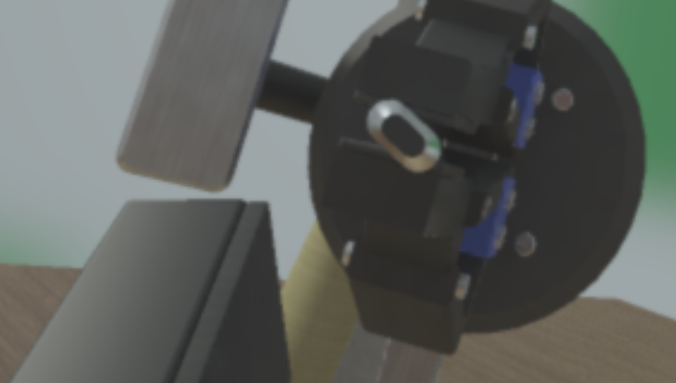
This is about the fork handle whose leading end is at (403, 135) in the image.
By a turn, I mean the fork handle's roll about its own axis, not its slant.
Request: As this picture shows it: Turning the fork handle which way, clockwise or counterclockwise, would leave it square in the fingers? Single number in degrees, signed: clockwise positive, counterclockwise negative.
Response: -27
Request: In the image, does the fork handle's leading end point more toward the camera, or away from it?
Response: toward
